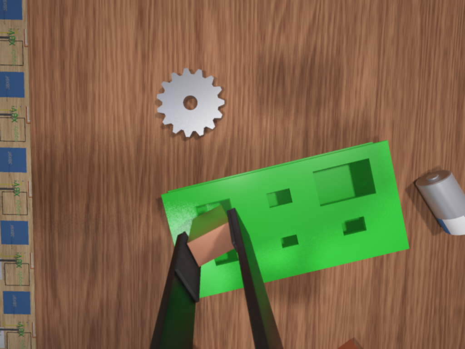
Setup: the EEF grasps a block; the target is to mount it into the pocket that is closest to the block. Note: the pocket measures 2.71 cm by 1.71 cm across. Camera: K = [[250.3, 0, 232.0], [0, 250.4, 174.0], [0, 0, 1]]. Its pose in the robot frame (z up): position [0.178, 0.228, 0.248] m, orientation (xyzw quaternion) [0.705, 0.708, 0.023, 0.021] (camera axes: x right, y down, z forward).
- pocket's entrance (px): [214, 213]
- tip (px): [211, 219]
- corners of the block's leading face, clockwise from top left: [192, 219], [221, 204], [229, 220], [200, 234]
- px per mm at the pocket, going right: 1.2
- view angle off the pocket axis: 13°
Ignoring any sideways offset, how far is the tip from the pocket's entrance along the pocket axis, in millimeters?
Hard to tell when looking along the axis: about 2 to 24 mm. A look from the side would settle it.
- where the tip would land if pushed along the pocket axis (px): [212, 214]
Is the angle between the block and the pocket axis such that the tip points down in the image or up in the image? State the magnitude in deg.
3° down
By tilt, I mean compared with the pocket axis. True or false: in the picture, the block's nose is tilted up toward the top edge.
False
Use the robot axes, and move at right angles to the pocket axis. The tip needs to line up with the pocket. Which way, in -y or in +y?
+y
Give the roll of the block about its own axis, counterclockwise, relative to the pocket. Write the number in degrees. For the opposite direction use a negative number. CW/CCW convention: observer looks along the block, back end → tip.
13
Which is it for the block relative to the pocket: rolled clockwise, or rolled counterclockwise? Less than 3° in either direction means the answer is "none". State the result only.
counterclockwise
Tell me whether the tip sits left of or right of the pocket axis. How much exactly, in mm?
1.7 mm left
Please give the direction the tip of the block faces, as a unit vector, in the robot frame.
[0.04, -0.11, -0.99]
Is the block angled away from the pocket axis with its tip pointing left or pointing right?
left
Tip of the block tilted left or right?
Left
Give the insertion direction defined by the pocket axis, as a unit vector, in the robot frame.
[0.00, 0.00, -1.00]
